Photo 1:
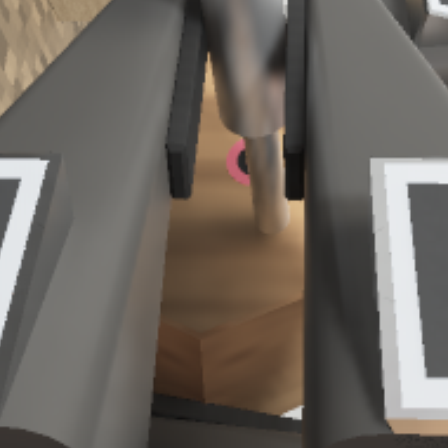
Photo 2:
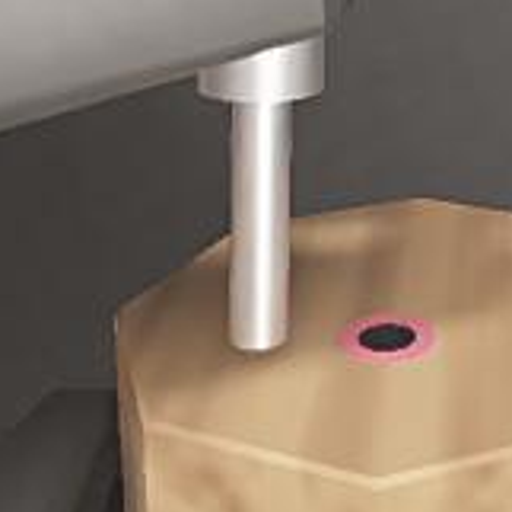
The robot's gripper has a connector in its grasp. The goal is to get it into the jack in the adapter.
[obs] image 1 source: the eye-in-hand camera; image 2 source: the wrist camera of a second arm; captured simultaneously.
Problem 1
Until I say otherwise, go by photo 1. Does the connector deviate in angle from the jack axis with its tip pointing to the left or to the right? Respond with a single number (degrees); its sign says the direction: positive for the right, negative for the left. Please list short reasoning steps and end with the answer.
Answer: Tip at (273, 221)
30 mm back along its center line: (244, 18)
If it were straight, that would be at (267, 23)
The difference has a component of 22.4 px to the left
At about 9.53 px/mm, that's 22.4 / 9.53 = 2.4 mm
Its back end leans asin(2.4 / 30) = 5° that way, so its tip points to the right
=> +5
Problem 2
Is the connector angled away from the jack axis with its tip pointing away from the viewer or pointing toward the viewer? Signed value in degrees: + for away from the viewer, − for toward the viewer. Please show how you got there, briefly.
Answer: Tip at (273, 221)
30 mm back along its center line: (244, 18)
If it were straight, that would be at (267, 23)
The difference has a component of 6.8 px away from the viewer
At about 7.21 px/mm, that's 6.8 / 7.21 = 0.9 mm
Its back end leans asin(0.9 / 30) = 2° that way, so its tip points toward the viewer
=> -2
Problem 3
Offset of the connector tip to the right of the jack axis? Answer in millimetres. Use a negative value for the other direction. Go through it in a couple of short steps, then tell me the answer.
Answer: Tip at (273, 221), jack at (253, 160)
Gap along the axis ≈ 0.9 mm
Pushed straight in, it lands at (273, 227)
Its miss has a component of 17.0 px to the right
Scale that way ≈ 8.28 px/mm
Offset = 17.0 / 8.28 = 2.1 mm
=> +2.1
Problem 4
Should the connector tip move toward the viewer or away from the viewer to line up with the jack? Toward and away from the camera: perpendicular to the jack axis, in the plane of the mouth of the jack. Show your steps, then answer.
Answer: Photo 1: tip at (273, 221), jack at (253, 160)
Photo 2: tip at (258, 345), jack at (387, 338)
Let g be the gap along the axis, d the offset away from photo 1's camera, and s the offset to the right in photo 1
s ≈ 2.1 mm
In photo 1 it looks -6.4 mm out along the axis: 0.63 g + 0.78 d - 0.01 s = -6.4
In photo 2 it looks -0.1 mm out along the axis: 0.89 g - 0.01 d - 0.46 s = -0.1
Solving: g = 0.9 mm, d = -8.9 mm
=> away
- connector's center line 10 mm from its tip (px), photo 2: (260, 202)
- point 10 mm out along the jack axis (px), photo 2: (385, 204)
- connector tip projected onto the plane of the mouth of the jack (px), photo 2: (258, 357)
